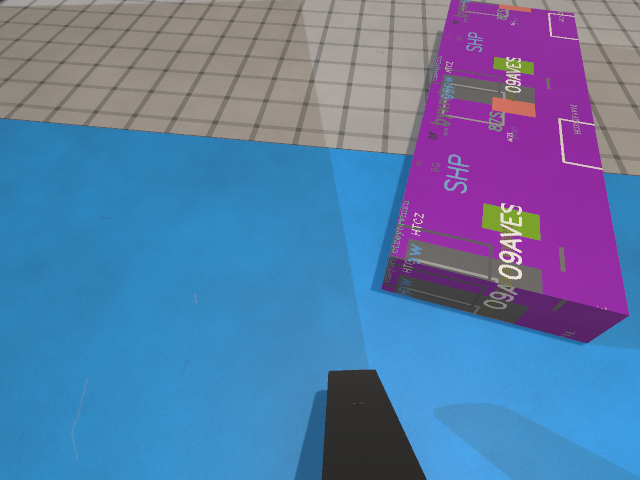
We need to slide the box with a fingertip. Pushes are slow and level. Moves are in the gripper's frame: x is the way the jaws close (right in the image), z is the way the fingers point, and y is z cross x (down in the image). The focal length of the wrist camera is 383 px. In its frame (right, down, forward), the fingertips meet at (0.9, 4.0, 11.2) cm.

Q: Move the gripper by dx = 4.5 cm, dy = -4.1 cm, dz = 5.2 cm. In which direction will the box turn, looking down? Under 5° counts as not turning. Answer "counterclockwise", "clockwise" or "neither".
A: neither
